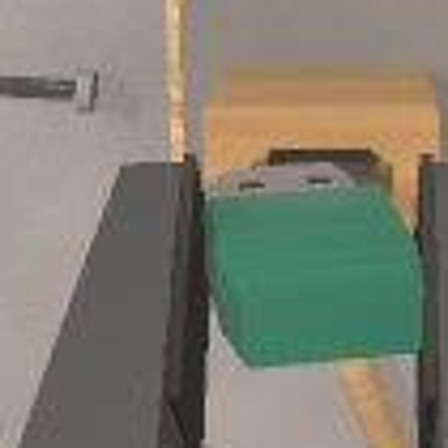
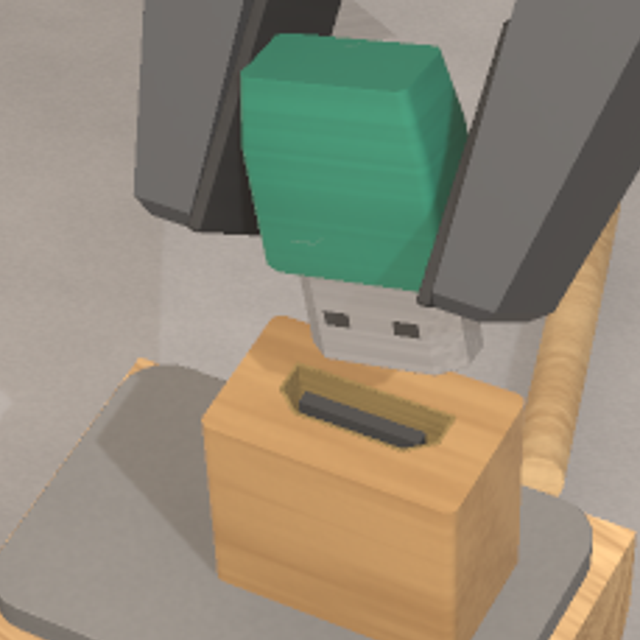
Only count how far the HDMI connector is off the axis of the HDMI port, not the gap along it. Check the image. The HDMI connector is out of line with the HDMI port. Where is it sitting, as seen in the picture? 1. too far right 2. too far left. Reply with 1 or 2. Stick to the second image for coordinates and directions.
1
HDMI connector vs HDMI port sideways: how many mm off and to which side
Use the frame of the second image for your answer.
2.6 mm, right
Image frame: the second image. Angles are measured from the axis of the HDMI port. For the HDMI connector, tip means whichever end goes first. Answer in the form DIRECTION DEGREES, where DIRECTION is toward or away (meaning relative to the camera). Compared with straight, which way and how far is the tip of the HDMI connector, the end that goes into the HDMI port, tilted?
toward 13
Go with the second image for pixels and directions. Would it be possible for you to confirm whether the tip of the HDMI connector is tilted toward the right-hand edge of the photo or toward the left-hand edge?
It is tilted toward the right-hand edge.
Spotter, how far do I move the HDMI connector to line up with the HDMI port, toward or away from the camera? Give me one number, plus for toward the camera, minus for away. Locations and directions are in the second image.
-2.9 mm
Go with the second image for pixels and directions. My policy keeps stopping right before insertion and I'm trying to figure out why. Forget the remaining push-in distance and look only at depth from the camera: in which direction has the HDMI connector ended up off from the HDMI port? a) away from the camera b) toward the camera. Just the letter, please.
b
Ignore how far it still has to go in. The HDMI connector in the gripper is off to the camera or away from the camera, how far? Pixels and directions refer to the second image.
To the camera, 2.9 mm.
